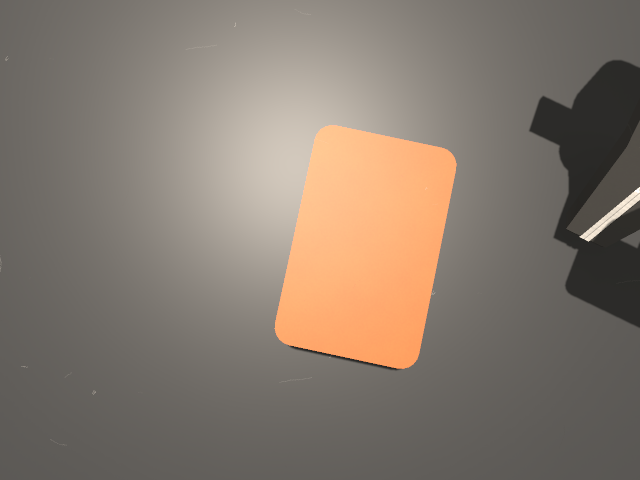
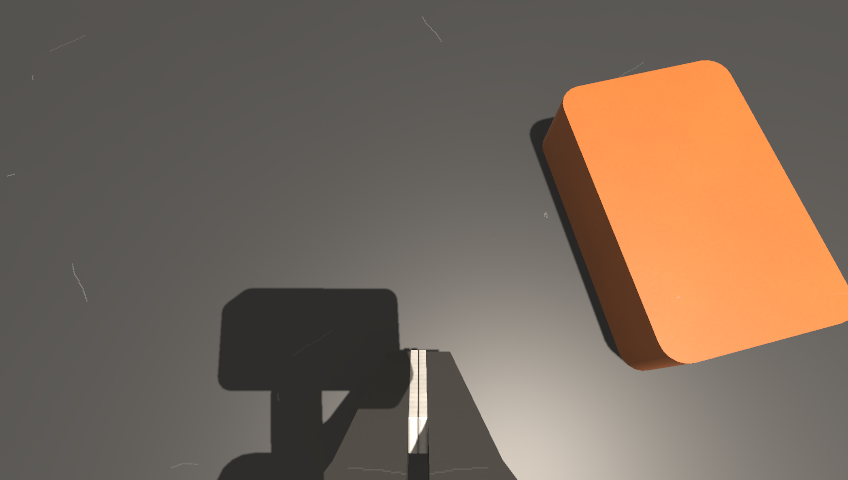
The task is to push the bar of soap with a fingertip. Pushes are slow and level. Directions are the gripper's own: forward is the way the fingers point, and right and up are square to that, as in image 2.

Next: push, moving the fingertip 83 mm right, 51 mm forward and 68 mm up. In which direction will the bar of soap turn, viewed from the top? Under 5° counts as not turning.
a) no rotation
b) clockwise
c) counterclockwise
b
